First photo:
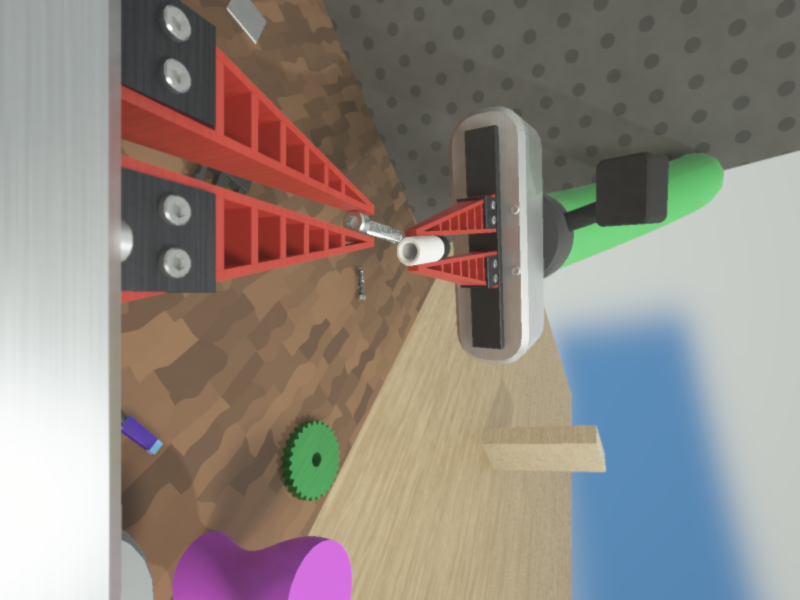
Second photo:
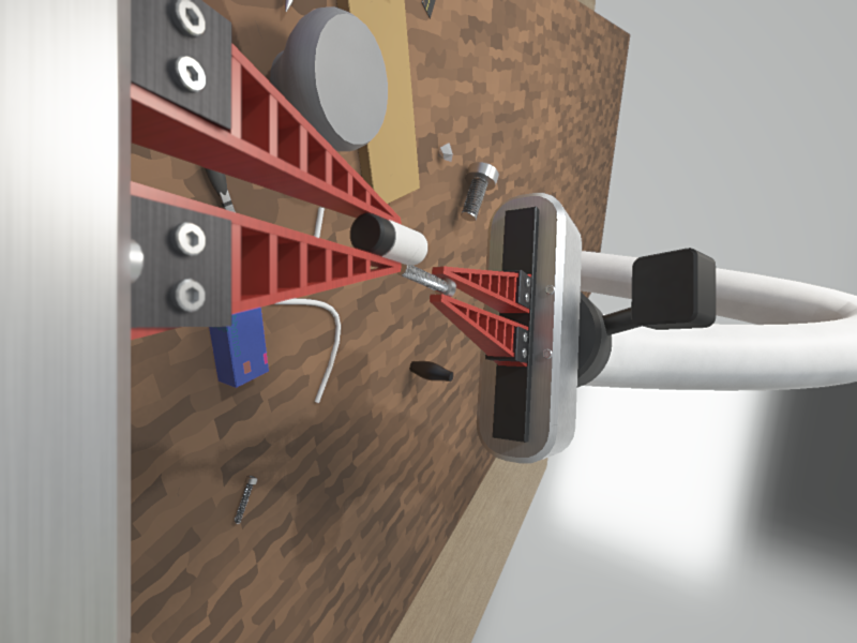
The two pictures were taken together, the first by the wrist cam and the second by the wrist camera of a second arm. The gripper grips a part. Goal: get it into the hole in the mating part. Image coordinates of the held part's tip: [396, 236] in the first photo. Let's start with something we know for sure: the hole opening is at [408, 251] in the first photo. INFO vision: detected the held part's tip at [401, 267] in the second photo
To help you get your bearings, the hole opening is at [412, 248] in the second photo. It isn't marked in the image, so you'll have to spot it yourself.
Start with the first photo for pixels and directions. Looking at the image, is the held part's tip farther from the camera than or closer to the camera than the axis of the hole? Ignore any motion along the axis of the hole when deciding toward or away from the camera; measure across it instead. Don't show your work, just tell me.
farther
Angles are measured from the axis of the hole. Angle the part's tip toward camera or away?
toward
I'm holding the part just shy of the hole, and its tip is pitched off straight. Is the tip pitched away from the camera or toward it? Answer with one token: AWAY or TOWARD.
AWAY
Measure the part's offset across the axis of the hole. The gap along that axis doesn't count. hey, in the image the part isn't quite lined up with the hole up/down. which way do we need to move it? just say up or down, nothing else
down
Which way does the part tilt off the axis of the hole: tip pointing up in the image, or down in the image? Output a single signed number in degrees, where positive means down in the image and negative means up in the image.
8.8
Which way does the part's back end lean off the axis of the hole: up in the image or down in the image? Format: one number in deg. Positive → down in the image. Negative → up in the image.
-8.8
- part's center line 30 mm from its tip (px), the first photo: [356, 223]
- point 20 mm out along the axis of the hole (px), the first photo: [379, 254]
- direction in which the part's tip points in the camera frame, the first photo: [0.41, 0.00, 0.91]
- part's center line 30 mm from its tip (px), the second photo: [444, 287]
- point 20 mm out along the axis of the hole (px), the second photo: [437, 256]
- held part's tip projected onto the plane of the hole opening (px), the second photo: [400, 267]
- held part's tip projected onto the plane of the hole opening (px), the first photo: [397, 236]
